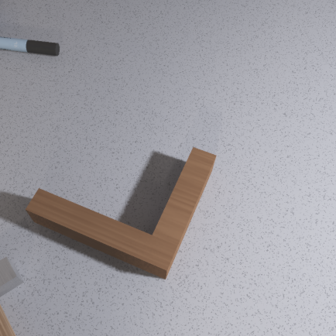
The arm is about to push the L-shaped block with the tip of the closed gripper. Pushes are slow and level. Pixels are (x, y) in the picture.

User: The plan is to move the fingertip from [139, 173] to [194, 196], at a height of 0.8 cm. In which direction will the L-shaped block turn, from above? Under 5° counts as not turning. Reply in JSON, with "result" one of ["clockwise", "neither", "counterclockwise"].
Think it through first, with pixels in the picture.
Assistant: In the picture, it goes mostly right.
The center of mass is at [136, 219].
The push's line passes above the center of mass.
Pushing right, above the center of mass, turns it clockwise.
Answer: {"result": "clockwise"}
